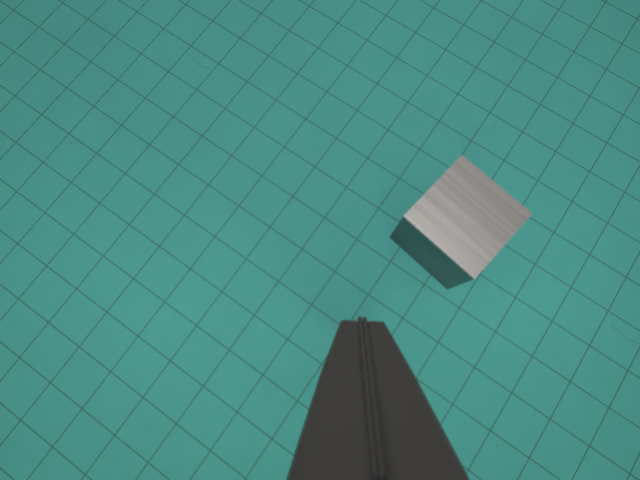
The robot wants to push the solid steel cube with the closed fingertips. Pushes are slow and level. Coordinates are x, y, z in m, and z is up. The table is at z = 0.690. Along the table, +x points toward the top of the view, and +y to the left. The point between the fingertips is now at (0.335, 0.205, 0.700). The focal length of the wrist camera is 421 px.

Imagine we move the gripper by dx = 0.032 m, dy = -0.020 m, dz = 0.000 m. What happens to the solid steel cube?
It slides, and turns clockwise by about 30° (seen from above).
